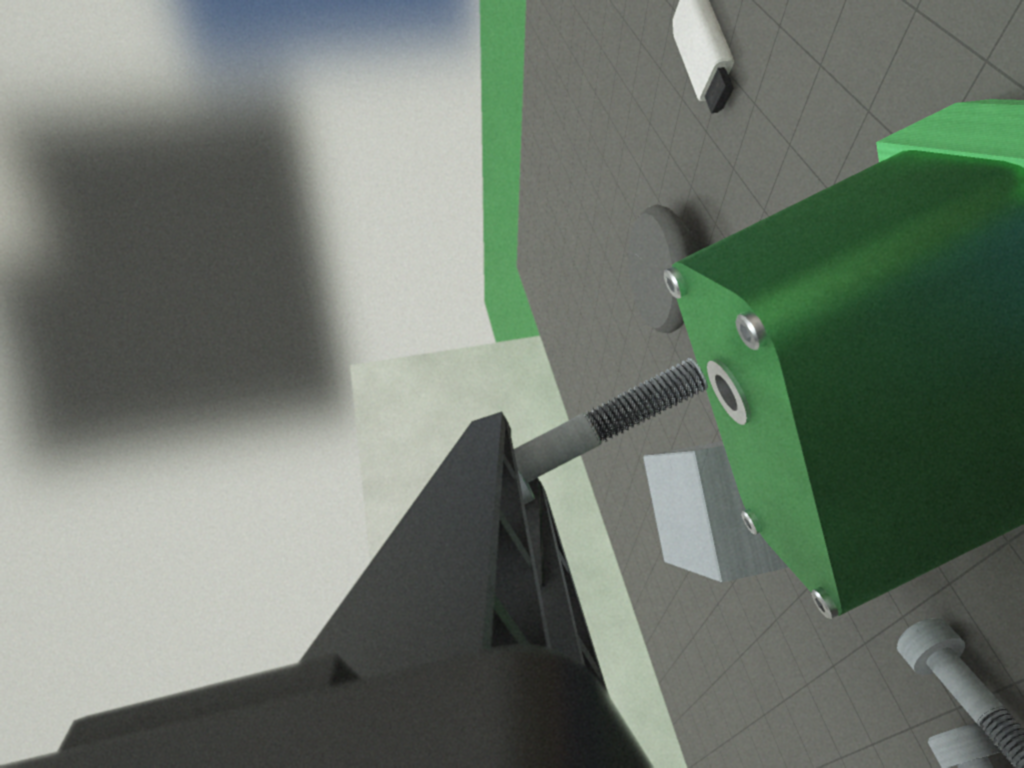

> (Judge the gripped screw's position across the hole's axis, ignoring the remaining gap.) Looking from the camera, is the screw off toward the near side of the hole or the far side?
Near side
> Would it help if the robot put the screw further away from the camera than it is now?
Yes
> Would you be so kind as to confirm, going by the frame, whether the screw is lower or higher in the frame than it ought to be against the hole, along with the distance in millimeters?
Higher, 6.3 mm
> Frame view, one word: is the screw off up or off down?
up
